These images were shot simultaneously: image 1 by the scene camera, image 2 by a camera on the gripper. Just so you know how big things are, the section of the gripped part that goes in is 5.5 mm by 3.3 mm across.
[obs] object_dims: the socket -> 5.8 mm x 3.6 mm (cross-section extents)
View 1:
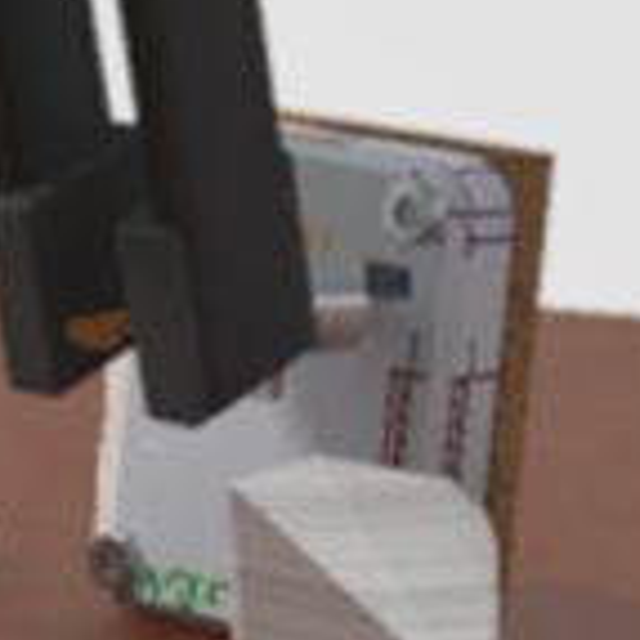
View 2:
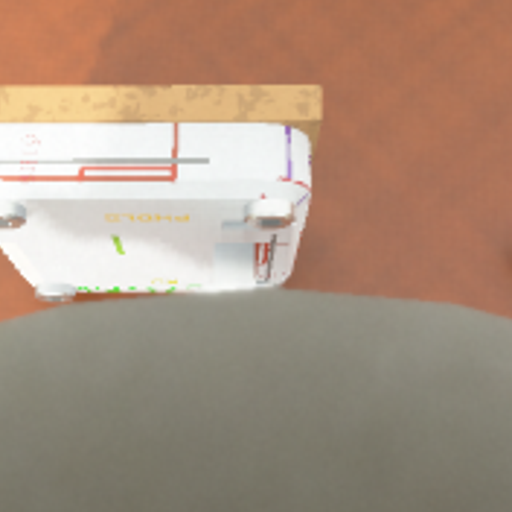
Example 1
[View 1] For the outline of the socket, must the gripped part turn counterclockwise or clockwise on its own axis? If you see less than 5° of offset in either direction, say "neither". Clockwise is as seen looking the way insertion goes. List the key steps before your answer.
Across its tip, its midline runs from (359,326) to (363,295)
Matched to the socket, that would run from (359,326) to (362,295)
So it's rolled about 1° clockwise
Answer: neither
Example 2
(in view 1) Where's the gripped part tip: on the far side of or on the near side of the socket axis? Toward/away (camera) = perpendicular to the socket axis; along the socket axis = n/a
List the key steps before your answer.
View 1: tip at (361,311), socket at (386,282)
View 2: tip at (234,245), socket at (244,225)
Let g be the gap along the axis, d the offset away from view 1's camera, and s the offset downward in view 1
s ≈ 2.7 mm
In view 1 it looks 2.8 mm out along the axis: 0.59 g + 0.81 d = 2.8
In view 2 it looks 2.7 mm out along the axis: 0.96 g + 0.06 d + 0.28 s = 2.7
Solving: g = 1.9 mm, d = 2.1 mm
Answer: Far side
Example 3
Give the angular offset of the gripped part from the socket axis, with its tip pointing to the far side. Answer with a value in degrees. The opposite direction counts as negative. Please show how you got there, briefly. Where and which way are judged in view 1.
If it were straight, the gripped part would be seen about 36° from end-on
It's seen about 36° from end-on
Its back end leans 36 - 36 = 0°
Answer: 0
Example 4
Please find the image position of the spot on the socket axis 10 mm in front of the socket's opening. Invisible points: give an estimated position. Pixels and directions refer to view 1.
(328,287)
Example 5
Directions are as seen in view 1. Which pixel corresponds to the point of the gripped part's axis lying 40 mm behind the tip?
(117,331)
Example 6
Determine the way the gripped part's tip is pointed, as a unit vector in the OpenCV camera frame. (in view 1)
[0.67, -0.11, 0.74]
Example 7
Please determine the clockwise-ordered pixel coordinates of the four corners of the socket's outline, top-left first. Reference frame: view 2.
(223,221), (266,221), (265,229), (223,229)
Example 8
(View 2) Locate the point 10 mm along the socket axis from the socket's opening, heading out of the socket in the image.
(245,298)
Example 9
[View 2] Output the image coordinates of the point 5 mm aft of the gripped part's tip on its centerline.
(234,281)
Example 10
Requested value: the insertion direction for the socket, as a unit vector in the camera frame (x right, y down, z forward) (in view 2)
[0.00, -0.93, 0.37]
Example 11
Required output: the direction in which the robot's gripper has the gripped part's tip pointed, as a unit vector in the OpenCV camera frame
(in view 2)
[-0.01, -0.93, 0.38]
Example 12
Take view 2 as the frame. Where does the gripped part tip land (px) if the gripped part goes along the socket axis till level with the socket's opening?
(234,231)
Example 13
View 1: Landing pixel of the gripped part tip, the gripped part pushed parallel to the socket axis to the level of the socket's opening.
(372,310)
